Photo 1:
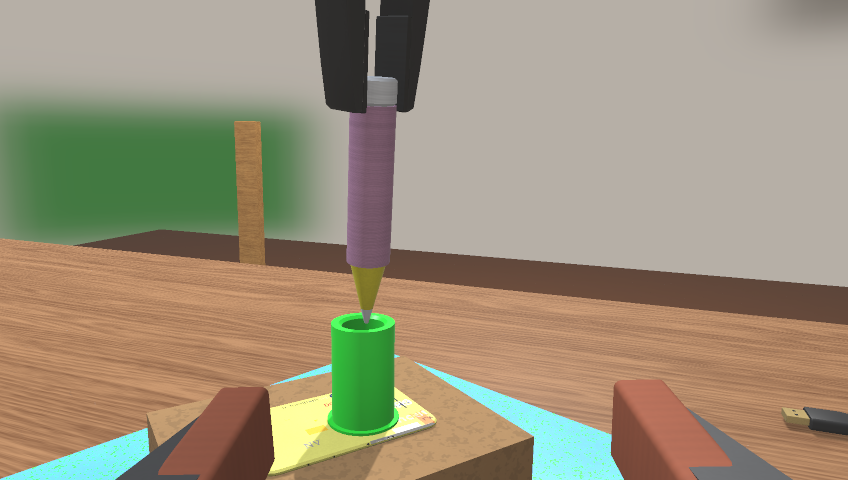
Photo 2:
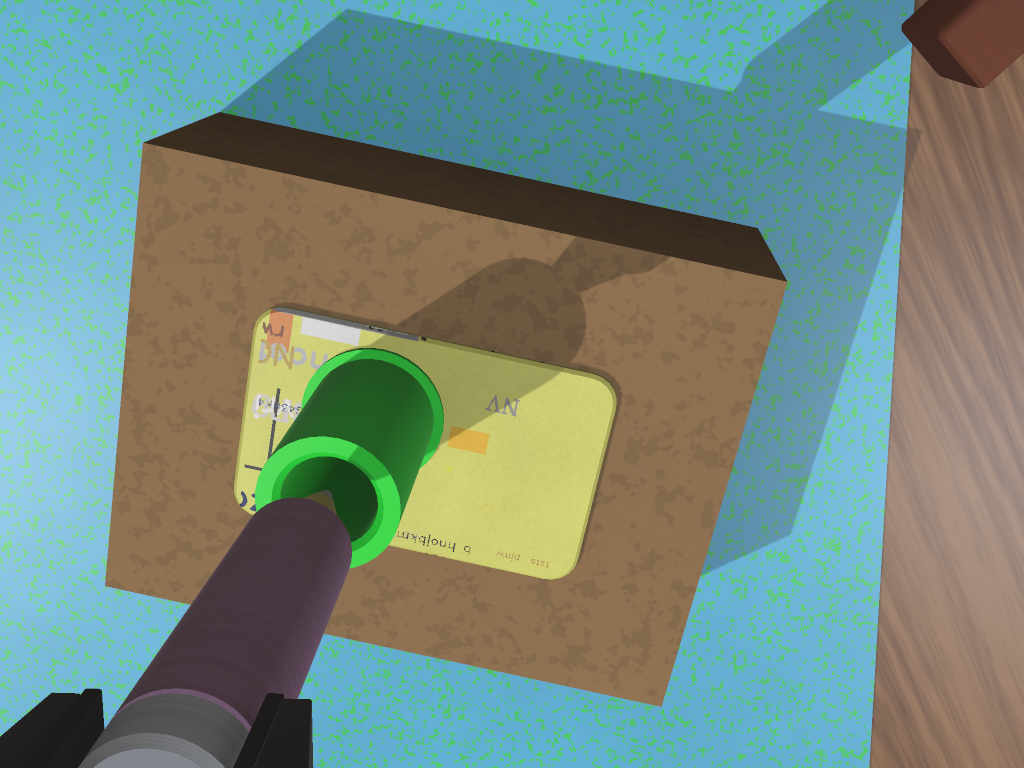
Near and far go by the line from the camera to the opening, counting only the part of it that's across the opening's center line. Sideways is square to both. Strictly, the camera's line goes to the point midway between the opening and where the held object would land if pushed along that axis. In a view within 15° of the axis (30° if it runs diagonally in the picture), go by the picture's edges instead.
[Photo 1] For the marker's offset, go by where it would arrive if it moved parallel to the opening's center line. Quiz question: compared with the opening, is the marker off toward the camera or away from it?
Toward it
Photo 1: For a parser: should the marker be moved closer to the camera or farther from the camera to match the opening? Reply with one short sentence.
It should be moved farther from the camera.
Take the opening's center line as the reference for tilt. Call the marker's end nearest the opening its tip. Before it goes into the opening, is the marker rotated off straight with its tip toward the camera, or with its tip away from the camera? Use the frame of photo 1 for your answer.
It's rotated with its tip away from the camera.
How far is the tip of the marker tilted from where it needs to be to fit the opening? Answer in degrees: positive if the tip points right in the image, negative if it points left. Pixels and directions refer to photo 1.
-2°
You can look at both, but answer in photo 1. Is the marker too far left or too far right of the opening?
right
